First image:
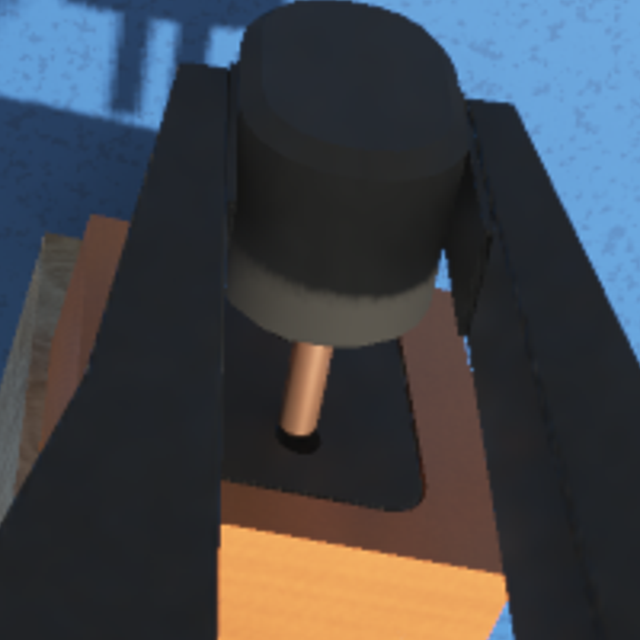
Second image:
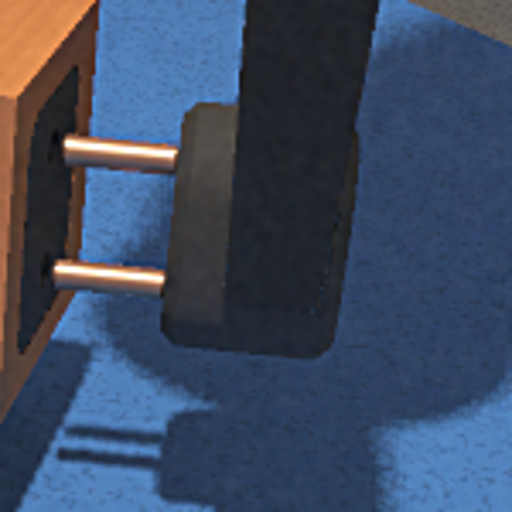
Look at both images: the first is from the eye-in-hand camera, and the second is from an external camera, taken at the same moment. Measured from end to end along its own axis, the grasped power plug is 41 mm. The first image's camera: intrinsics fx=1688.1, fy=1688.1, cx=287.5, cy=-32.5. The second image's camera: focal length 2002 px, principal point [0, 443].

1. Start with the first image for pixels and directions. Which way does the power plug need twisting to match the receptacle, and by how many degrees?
Counterclockwise, 2°

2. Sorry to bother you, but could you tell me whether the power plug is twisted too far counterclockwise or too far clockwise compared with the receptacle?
Clockwise

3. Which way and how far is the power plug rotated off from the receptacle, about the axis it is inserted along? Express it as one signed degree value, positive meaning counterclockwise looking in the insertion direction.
-2°

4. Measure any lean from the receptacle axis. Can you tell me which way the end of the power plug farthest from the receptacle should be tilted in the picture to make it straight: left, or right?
Right

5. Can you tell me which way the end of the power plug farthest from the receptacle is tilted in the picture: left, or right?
Left

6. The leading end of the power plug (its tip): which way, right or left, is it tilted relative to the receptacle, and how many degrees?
Right, 8°

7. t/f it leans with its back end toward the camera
true
